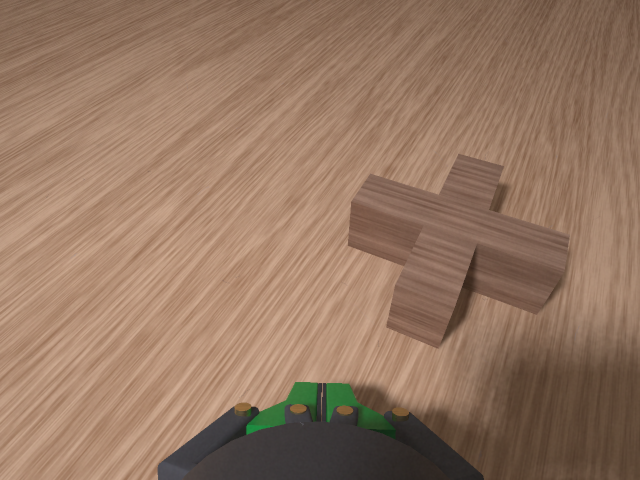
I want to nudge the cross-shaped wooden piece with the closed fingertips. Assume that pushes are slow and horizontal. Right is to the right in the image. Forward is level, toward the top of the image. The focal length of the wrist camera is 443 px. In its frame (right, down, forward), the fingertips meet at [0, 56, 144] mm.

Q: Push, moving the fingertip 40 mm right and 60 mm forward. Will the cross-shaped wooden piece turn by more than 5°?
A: No

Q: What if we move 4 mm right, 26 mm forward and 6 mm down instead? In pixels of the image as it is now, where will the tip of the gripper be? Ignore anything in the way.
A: [331, 350]

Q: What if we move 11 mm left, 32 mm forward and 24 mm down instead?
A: [294, 358]
